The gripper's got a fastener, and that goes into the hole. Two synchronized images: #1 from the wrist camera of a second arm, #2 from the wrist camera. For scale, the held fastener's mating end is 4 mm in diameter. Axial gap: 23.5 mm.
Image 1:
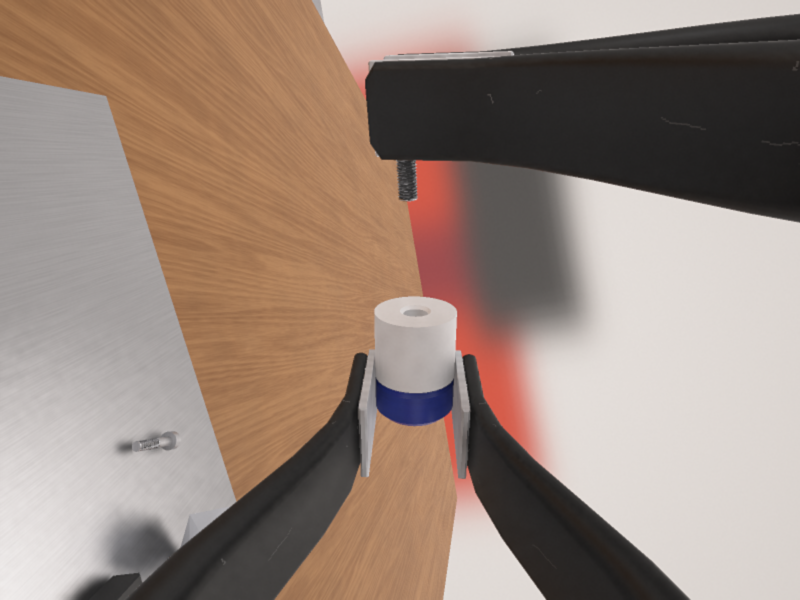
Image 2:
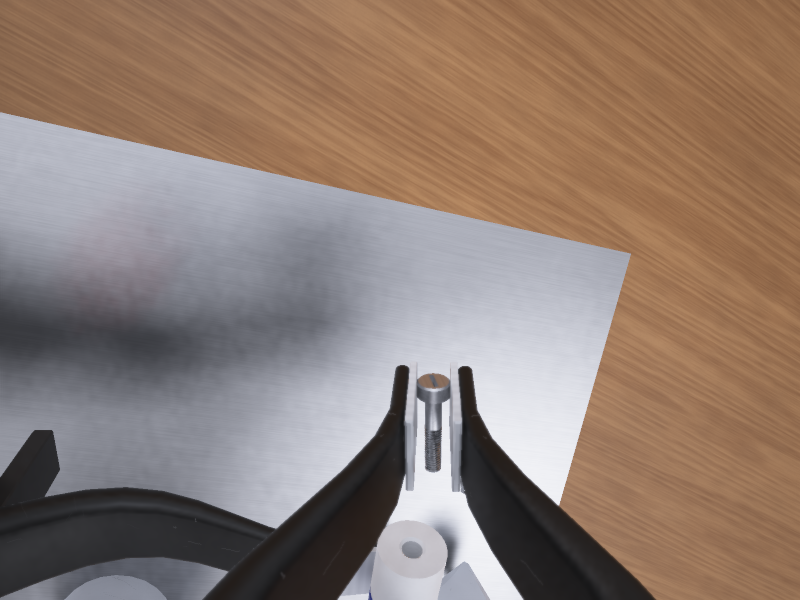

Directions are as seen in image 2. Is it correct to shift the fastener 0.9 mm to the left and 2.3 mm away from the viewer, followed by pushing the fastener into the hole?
Not yet. That move goes the wrong way. Swing the fastener's tail end 9° to the right, pivoting on its tip. Shift the fastener 0.9 mm to the left and 2.3 mm toward the viewer. Then push it straight in.
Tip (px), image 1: (408, 198)
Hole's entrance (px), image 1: (415, 310)
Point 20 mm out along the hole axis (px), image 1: (416, 217)
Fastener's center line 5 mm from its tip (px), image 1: (406, 173)
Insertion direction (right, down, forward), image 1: [-0.01, 0.93, 0.36]
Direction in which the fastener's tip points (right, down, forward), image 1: [0.05, 0.87, 0.49]
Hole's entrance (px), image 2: (412, 547)
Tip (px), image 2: (432, 467)
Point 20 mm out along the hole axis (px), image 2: (425, 484)
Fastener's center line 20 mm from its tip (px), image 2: (433, 393)
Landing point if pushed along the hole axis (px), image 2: (417, 541)
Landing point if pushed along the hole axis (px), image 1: (407, 307)
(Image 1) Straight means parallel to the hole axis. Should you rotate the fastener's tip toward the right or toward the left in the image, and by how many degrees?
Toward the left, 3°
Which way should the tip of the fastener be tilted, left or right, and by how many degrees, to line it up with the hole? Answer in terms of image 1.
Left, 3 degrees
